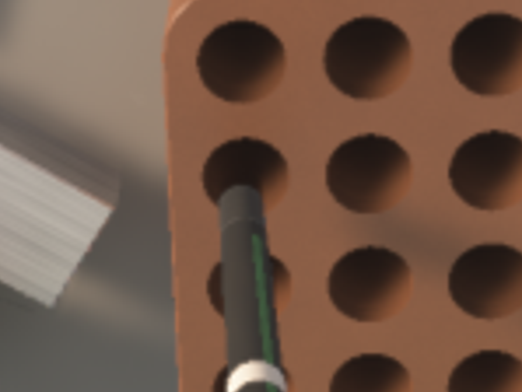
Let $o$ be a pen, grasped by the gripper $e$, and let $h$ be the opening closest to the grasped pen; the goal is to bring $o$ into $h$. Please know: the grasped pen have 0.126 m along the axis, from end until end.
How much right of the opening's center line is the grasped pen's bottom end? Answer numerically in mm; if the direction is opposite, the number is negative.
-0.7
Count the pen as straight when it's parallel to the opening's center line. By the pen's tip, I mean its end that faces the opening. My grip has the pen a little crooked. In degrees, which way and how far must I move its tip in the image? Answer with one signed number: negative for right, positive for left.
-3°
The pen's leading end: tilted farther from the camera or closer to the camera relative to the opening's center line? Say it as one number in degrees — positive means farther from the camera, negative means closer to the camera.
0
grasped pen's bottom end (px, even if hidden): (241,203)
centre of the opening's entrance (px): (245,177)
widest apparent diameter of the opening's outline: 88 px
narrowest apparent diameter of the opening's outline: 80 px
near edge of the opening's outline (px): (246,137)
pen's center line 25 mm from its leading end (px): (247,281)
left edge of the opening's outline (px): (201,176)
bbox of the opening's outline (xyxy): [202, 137, 289, 217]
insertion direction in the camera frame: [0.00, -0.29, 0.96]
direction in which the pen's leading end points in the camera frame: [-0.05, -0.30, 0.95]
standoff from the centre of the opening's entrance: 10.6 mm
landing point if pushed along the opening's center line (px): (241,174)
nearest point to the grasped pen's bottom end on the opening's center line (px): (245,206)
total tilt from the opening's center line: 3°
